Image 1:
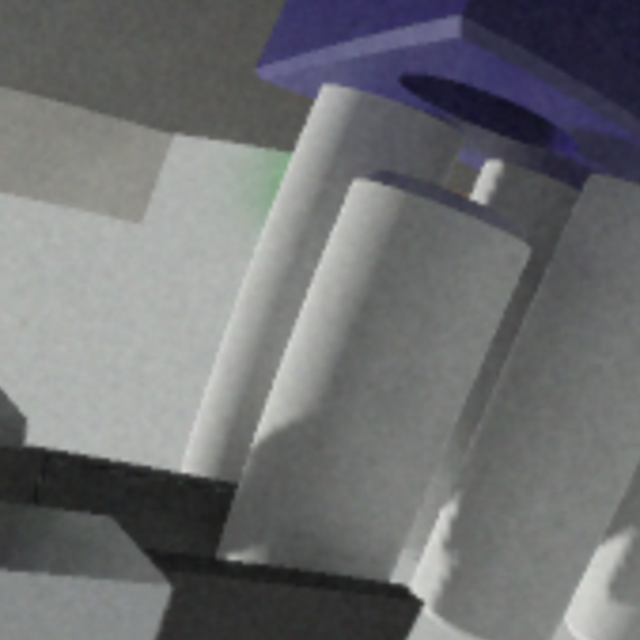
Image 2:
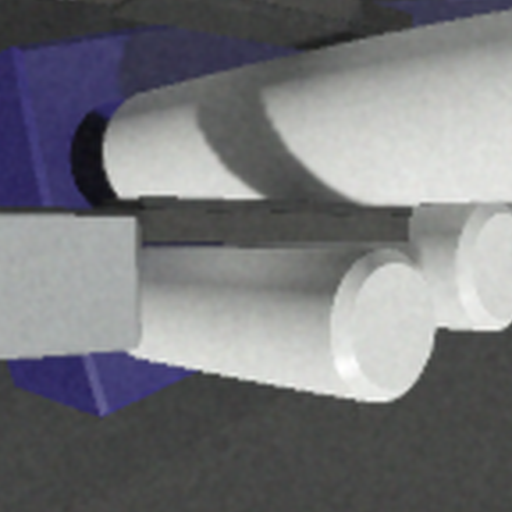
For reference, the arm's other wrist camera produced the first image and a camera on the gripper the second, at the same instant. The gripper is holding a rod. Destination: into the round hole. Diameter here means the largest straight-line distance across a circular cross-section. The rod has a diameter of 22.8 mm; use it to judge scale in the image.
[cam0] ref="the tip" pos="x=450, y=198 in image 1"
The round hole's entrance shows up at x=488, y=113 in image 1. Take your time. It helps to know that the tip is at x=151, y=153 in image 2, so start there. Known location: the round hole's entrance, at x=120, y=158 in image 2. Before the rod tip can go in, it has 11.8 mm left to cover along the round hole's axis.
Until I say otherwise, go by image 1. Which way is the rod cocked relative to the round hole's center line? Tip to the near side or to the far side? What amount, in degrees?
0°

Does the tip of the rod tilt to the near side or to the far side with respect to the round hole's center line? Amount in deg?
0°

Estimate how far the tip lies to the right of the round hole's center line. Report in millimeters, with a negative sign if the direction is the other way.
0.0

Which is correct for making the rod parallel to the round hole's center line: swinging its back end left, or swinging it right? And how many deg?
0°
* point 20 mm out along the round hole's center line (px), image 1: x=424, y=260
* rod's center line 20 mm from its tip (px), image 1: x=386, y=348
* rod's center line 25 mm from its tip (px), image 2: x=229, y=141
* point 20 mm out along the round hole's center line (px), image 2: x=174, y=149
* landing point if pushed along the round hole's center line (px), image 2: x=120, y=158
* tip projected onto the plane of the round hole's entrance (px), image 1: x=488, y=113

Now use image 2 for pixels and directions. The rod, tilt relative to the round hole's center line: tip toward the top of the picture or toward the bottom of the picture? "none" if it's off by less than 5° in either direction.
none

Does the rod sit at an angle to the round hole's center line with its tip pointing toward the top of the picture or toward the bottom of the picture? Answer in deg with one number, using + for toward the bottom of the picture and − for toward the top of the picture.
0
